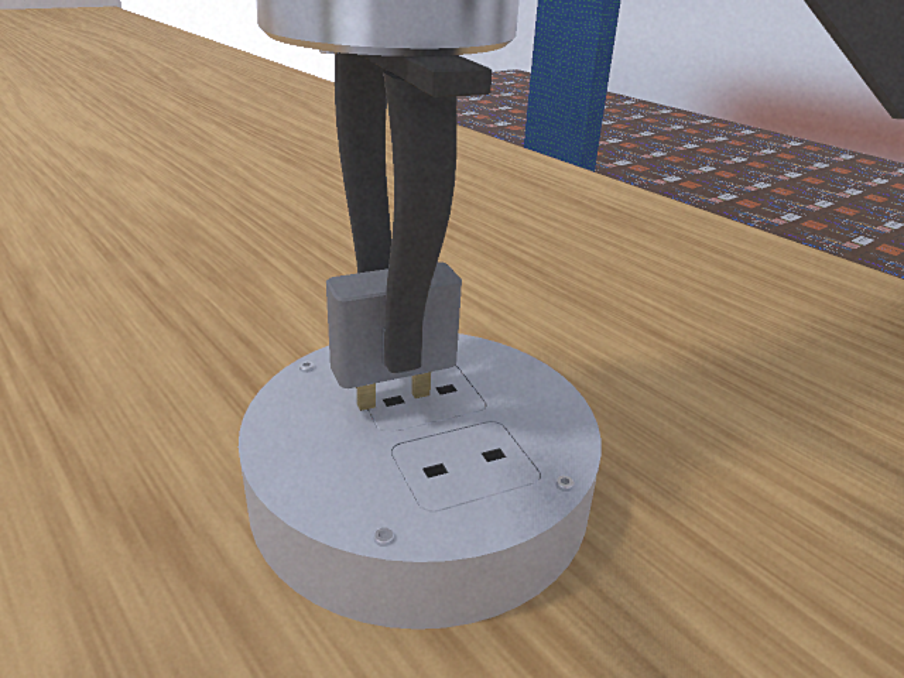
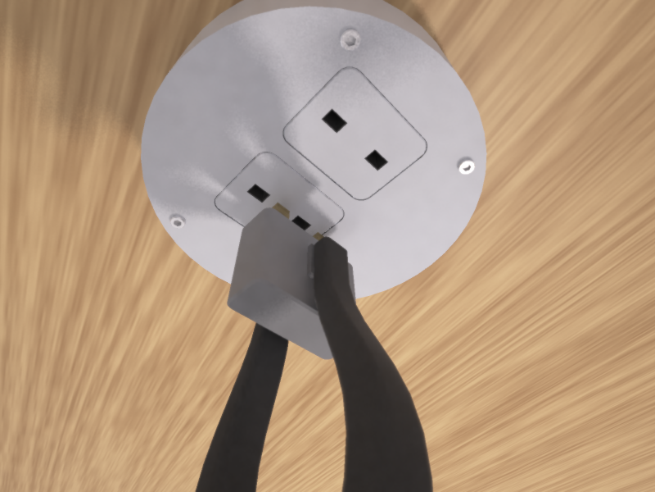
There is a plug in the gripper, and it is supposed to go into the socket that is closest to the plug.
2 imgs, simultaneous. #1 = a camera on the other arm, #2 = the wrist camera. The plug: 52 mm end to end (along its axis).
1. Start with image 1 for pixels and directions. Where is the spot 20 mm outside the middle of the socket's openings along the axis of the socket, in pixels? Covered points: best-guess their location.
(421, 351)
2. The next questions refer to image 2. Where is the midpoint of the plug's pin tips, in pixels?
(300, 223)
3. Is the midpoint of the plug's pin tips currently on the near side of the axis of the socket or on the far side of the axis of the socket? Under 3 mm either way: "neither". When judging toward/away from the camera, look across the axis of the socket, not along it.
far side
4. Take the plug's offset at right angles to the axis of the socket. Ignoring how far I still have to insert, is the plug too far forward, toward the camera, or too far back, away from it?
It's too far back.
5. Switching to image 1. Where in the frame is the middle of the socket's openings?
(420, 395)
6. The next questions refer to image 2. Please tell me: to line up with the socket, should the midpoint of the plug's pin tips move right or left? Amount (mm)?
8.9 mm left
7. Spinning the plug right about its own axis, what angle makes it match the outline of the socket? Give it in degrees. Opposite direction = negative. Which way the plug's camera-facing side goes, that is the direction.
0.0
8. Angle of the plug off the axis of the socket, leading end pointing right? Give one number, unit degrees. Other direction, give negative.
-0.2
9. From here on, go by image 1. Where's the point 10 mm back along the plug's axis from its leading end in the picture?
(394, 379)
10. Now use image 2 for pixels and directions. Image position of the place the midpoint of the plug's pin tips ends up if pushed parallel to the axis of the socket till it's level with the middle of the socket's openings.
(300, 223)
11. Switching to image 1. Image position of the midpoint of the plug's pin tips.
(394, 400)
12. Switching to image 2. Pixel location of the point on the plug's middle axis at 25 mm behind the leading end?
(299, 265)
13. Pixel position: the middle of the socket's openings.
(280, 209)
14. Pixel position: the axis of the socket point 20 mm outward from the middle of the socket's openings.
(276, 241)
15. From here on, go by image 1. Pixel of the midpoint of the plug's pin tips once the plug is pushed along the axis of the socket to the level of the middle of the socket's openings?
(394, 401)
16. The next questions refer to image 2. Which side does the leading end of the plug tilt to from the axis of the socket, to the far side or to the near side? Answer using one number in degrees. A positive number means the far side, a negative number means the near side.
0.7
